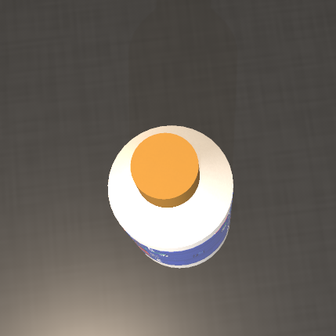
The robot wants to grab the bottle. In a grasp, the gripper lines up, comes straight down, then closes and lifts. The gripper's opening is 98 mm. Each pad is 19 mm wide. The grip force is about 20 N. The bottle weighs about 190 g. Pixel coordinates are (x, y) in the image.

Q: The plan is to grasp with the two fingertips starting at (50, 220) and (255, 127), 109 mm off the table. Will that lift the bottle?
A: Yes
